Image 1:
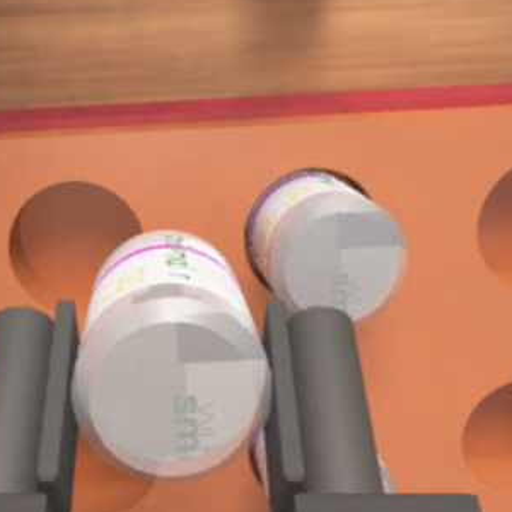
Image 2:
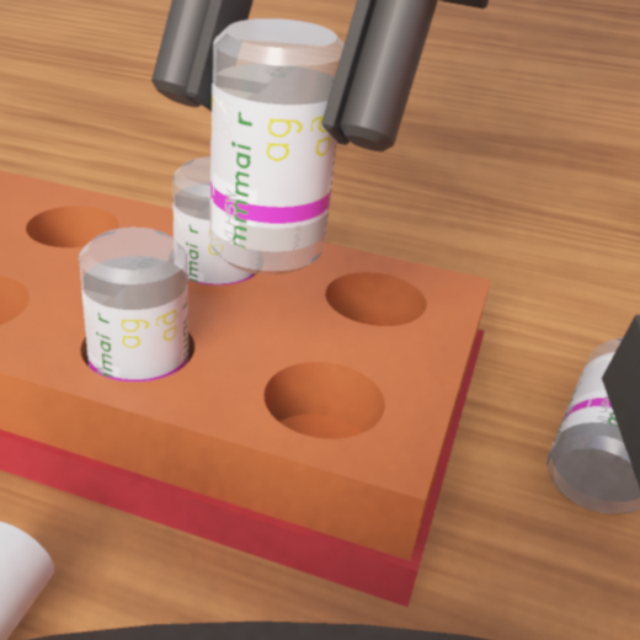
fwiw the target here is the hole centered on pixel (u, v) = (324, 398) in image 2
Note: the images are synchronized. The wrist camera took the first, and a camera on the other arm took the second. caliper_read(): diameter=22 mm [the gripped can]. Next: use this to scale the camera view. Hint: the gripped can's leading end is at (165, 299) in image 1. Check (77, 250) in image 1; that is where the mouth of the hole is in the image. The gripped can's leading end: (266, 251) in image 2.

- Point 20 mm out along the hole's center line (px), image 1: (68, 276)
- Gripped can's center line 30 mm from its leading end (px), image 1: (170, 368)
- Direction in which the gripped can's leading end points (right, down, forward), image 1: [-0.02, -0.34, 0.94]
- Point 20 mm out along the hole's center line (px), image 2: (334, 317)
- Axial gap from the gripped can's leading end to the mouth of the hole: 29.7 mm
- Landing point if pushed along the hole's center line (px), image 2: (258, 373)
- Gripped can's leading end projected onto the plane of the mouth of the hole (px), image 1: (161, 256)

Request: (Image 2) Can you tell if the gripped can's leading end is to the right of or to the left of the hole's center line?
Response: Left

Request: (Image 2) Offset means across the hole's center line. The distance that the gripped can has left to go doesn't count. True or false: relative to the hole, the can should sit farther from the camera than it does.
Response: False

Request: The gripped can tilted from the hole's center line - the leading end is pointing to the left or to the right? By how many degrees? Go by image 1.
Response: 0°
